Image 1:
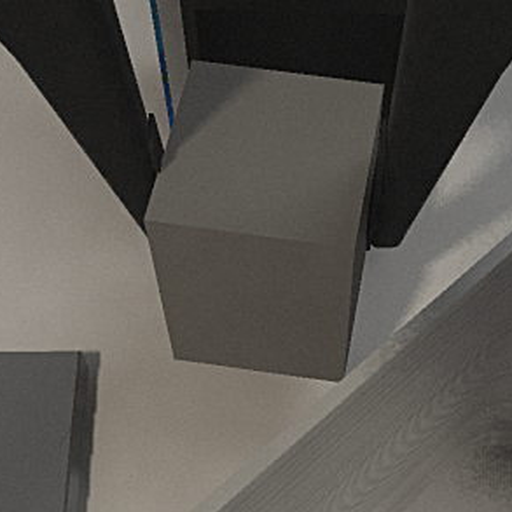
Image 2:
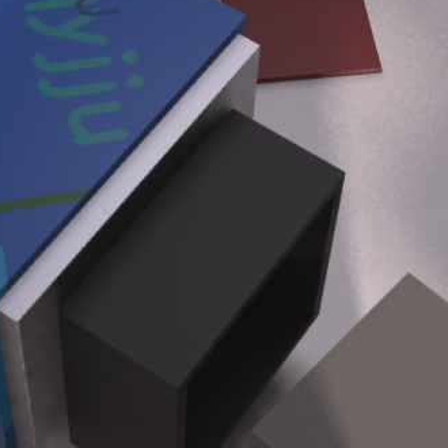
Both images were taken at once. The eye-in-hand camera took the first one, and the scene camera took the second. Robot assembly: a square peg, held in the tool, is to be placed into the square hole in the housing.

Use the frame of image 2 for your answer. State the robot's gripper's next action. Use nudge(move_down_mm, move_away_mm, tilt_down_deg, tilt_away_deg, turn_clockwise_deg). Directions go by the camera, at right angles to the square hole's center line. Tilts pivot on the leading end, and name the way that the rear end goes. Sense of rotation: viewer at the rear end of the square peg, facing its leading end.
nudge(-2.0, 1.1, -8, 4, 0)
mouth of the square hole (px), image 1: (300, 112)
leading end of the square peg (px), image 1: (288, 158)
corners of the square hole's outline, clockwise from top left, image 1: (194, 9), (407, 14), (386, 194), (214, 190)
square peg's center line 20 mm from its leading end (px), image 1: (272, 231)
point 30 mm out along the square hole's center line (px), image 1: (298, 219)
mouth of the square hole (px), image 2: (257, 347)
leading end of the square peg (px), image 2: (321, 402)
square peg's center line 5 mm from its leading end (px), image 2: (345, 422)
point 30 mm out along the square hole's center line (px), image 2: (417, 447)
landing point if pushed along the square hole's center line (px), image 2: (249, 357)
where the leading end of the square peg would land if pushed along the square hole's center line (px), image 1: (290, 111)
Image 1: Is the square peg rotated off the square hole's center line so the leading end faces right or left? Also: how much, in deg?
8° right
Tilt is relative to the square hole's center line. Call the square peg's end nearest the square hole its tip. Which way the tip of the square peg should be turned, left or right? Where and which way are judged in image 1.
It should be turned to the left.
